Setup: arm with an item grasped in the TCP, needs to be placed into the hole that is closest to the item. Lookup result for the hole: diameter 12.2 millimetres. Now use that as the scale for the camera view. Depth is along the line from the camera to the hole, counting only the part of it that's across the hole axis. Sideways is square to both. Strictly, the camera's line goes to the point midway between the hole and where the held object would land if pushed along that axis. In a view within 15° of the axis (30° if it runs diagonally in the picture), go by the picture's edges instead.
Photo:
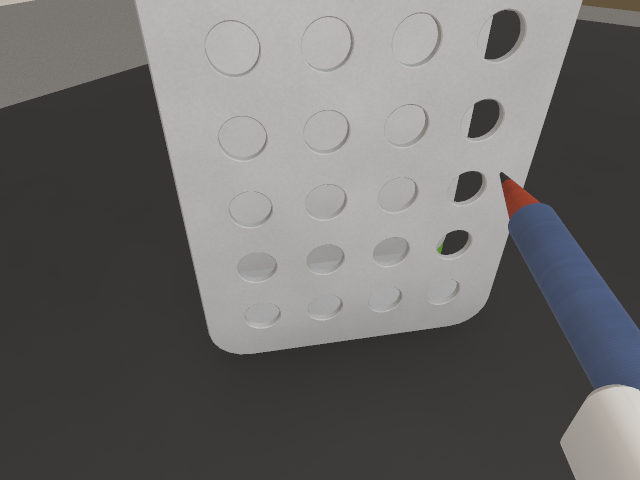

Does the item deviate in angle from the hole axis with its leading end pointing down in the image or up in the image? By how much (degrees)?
up, 6.6°
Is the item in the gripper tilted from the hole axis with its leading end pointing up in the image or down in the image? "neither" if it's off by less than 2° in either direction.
up
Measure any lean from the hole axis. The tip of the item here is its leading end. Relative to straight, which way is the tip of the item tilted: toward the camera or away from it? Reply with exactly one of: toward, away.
away
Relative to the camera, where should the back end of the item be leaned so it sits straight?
Away from the camera
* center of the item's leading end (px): (501, 173)
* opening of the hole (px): (482, 121)
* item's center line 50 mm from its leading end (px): (592, 319)
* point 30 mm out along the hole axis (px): (542, 174)
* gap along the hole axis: 16.4 mm
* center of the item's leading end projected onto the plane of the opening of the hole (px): (473, 145)
